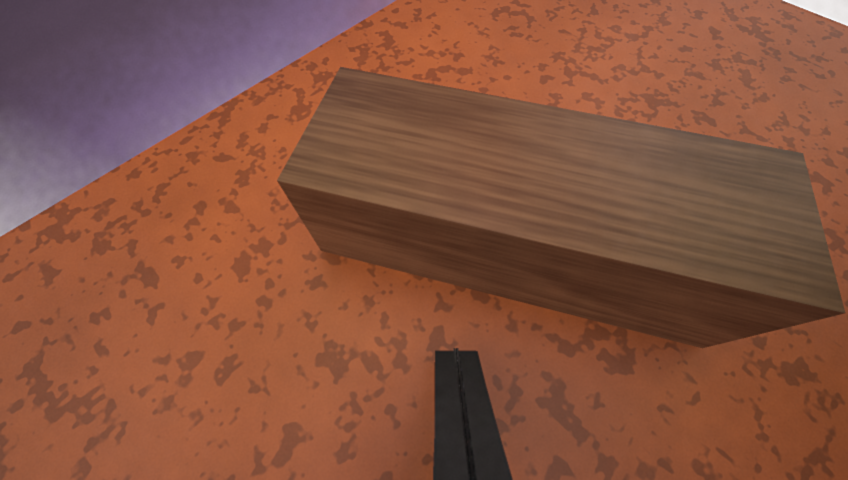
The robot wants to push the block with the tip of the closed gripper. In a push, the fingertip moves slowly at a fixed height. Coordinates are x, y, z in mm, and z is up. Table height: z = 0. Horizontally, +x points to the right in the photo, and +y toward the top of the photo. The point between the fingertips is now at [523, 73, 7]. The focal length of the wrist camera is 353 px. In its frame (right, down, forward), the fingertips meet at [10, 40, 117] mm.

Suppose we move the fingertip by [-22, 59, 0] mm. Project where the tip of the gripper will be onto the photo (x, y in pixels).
[396, 210]

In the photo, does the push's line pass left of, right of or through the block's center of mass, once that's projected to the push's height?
Left of it

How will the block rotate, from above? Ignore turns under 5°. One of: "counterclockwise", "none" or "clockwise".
clockwise

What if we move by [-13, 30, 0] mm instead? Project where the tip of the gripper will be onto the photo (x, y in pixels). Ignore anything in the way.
[415, 277]

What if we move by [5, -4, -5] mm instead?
[470, 377]

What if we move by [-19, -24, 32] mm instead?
[382, 456]
